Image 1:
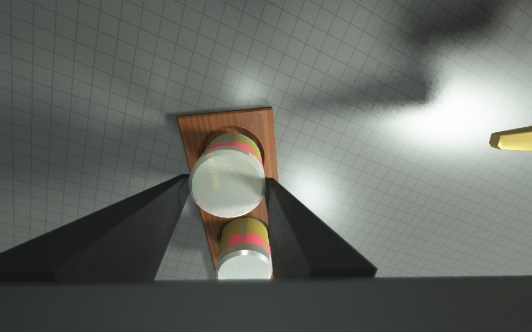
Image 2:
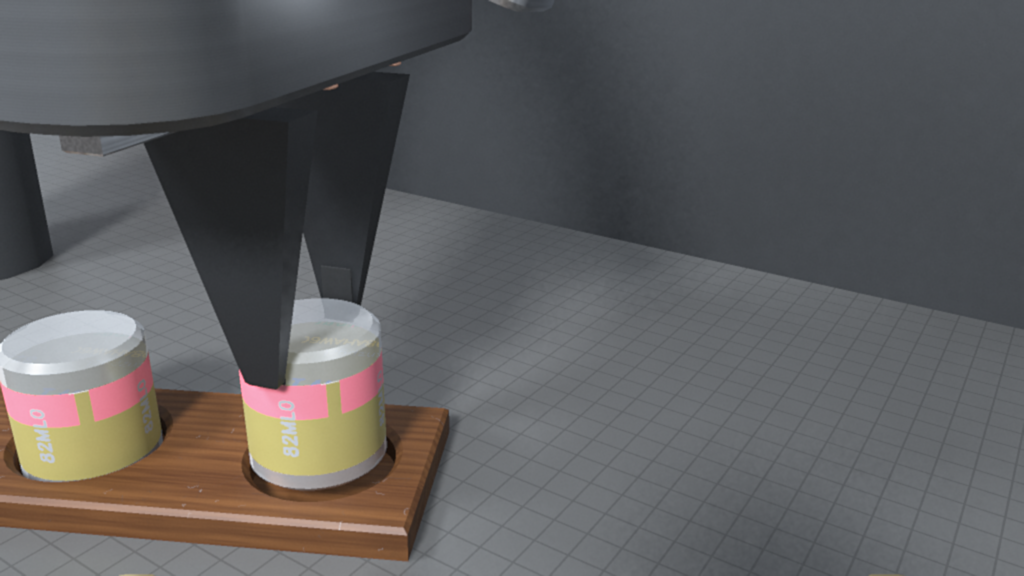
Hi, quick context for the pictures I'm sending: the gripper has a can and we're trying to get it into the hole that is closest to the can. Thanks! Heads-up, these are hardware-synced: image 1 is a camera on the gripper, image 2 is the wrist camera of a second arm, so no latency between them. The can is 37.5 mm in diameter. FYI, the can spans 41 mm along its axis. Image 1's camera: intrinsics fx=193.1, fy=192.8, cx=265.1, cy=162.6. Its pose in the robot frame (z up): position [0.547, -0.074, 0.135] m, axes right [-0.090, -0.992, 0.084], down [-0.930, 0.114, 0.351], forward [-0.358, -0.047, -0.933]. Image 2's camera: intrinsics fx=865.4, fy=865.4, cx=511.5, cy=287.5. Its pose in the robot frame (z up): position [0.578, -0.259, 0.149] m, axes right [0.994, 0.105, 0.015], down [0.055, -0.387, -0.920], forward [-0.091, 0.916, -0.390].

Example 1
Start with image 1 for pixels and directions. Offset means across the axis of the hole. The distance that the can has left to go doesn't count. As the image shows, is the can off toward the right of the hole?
Yes
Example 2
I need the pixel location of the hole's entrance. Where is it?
(231, 158)
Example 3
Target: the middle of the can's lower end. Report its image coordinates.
(233, 159)
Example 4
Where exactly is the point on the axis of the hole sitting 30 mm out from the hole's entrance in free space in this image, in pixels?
(227, 177)
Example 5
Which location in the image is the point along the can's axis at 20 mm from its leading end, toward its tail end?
(231, 171)
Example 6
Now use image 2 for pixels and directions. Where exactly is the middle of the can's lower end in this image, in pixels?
(319, 454)
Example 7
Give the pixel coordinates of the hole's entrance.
(323, 453)
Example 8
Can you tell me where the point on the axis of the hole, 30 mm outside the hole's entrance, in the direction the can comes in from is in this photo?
(315, 359)
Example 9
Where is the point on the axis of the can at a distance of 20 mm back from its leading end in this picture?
(314, 392)
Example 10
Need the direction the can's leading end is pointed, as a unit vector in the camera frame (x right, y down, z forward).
[-0.01, 0.92, 0.39]
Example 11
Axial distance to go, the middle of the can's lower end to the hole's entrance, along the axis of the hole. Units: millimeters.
0 mm
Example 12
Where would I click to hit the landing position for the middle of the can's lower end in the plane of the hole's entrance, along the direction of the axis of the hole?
(319, 455)
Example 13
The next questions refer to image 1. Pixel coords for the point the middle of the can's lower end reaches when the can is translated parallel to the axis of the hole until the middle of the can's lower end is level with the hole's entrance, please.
(233, 159)
